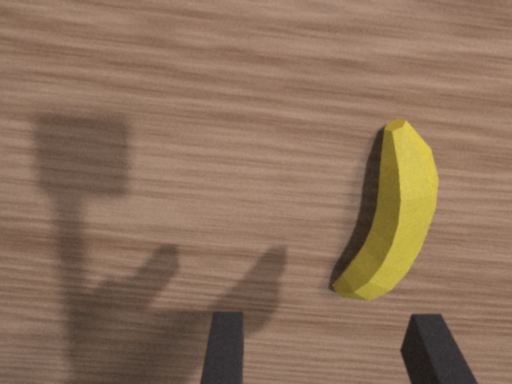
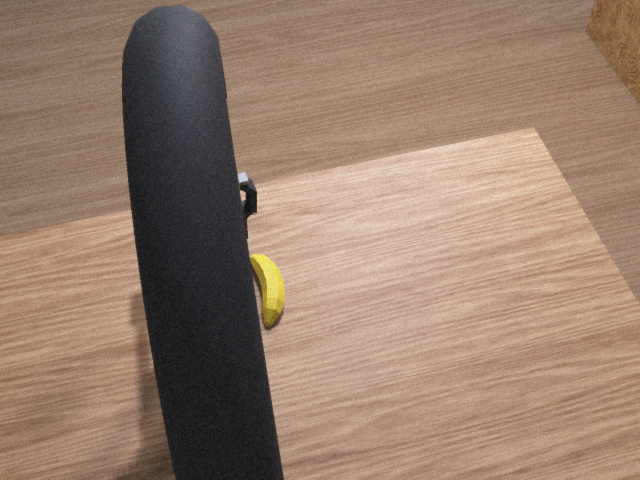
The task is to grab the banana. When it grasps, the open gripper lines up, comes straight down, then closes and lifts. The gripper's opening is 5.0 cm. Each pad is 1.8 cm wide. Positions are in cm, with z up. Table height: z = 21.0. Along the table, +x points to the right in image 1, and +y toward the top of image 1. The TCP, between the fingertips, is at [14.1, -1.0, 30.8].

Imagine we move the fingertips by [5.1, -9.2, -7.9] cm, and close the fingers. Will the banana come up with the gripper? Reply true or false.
false
